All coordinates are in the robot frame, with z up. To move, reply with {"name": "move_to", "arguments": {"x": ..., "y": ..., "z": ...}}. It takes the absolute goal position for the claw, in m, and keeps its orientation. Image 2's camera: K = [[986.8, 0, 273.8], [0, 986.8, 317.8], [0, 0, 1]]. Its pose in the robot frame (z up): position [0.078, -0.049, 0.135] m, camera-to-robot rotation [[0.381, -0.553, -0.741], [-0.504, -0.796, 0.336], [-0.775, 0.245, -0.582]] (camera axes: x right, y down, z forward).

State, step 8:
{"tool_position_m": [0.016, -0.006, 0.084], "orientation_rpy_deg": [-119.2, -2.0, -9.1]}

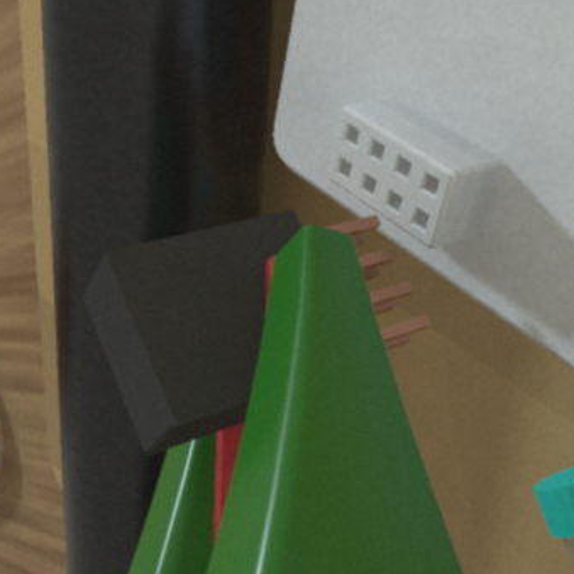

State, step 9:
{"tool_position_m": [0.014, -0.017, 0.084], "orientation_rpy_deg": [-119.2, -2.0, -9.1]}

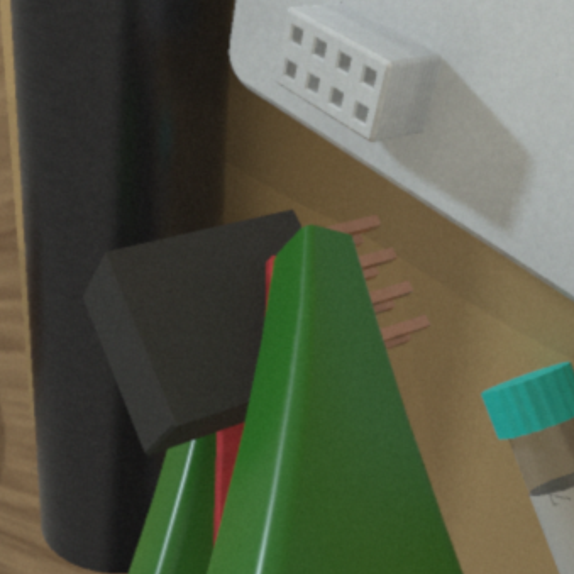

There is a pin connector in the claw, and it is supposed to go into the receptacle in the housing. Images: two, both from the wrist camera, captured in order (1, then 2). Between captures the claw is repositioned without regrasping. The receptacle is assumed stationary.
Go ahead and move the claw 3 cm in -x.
{"name": "move_to", "arguments": {"x": -0.016, "y": -0.017, "z": 0.084}}
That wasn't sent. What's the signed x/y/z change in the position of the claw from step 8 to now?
[-0.002, -0.011, 0.000]
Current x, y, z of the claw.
[0.014, -0.017, 0.084]
